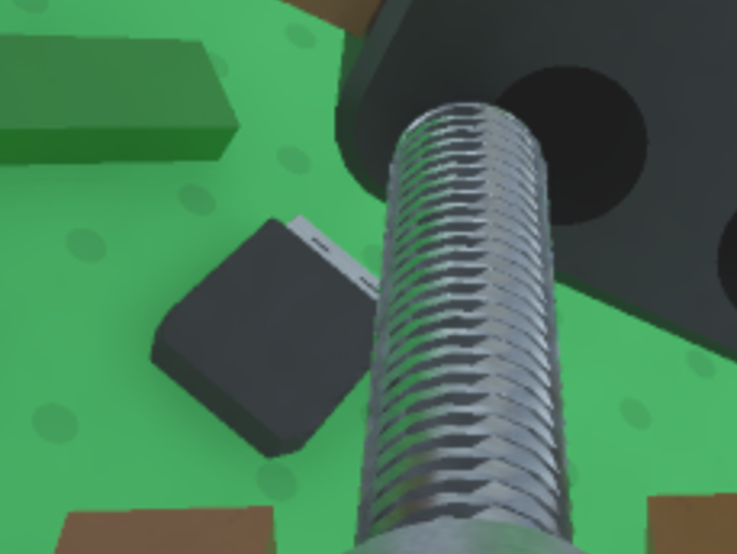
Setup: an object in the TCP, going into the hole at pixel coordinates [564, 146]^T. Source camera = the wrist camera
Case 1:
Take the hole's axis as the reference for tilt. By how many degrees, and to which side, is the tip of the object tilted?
4° to the right
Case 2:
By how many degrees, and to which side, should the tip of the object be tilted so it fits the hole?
4° to the left
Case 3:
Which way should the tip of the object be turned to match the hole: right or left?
Left
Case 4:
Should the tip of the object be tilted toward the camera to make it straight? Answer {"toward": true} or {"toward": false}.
{"toward": false}
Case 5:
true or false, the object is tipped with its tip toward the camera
true
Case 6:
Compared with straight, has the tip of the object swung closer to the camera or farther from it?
closer
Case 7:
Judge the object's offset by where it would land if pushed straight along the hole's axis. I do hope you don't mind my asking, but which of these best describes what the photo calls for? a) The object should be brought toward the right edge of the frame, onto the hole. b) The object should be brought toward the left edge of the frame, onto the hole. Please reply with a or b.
a
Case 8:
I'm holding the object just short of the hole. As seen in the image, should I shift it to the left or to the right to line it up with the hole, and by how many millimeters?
To the right, 7.6 mm
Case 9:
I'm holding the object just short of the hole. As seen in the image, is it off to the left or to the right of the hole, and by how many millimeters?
To the left, 7.6 mm
